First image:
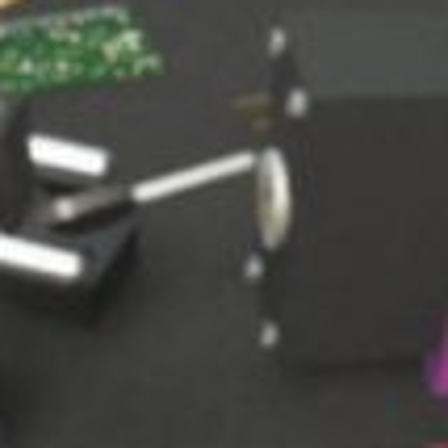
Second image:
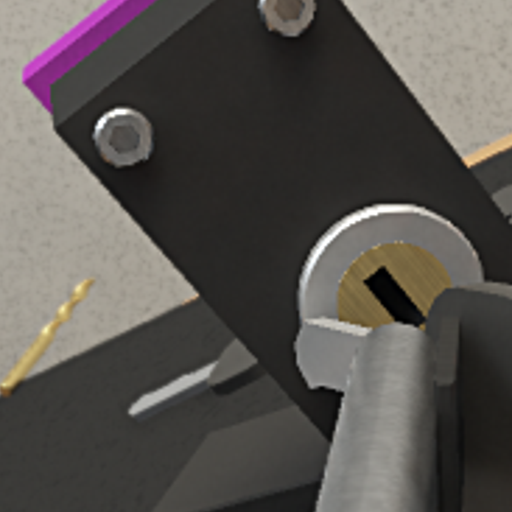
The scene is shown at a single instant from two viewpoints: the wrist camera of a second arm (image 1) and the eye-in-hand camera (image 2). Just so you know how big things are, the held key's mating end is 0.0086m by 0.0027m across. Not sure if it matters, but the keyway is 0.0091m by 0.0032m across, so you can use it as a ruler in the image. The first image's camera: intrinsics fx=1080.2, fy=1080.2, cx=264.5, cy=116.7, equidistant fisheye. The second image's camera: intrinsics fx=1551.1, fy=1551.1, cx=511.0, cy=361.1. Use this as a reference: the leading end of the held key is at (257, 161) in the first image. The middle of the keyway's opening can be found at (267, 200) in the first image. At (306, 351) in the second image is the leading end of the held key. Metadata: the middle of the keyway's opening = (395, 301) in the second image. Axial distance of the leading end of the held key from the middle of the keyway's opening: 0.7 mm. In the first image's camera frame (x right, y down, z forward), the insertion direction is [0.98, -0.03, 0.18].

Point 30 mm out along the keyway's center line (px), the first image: (139, 205)
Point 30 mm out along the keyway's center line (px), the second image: (456, 370)
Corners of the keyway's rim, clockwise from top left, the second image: (362, 281), (383, 264), (427, 320), (407, 336)
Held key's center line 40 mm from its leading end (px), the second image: (482, 402)
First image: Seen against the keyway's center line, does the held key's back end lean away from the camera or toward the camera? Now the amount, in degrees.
Toward, 11 degrees
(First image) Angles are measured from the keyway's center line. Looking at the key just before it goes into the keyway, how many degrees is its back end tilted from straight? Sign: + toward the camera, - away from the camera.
+11°
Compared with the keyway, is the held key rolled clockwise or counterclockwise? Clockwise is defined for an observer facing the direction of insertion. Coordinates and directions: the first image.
Clockwise
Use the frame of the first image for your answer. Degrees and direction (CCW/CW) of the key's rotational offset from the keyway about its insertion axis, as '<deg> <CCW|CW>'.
35 CW
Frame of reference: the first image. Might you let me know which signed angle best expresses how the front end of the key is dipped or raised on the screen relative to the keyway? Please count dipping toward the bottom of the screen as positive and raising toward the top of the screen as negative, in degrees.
-15°
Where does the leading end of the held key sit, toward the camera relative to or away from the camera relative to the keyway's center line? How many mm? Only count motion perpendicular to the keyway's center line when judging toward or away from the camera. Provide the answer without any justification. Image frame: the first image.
Away, 8.0 mm
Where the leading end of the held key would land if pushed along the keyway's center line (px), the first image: (259, 160)
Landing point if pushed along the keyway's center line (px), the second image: (305, 350)
